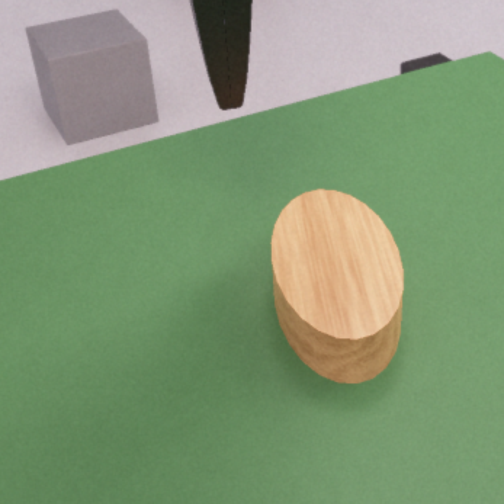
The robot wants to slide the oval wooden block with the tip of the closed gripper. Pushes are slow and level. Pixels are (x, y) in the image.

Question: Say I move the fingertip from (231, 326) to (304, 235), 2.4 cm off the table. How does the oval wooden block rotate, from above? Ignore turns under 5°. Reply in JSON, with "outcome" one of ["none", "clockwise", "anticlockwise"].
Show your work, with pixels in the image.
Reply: In the image, it goes mostly up.
The center of mass is at (335, 277). Projected to the push's height, it's at (335, 266).
The push's line passes left of the center of mass.
Pushing up, left of the center of mass, turns it clockwise.
Answer: {"outcome": "clockwise"}
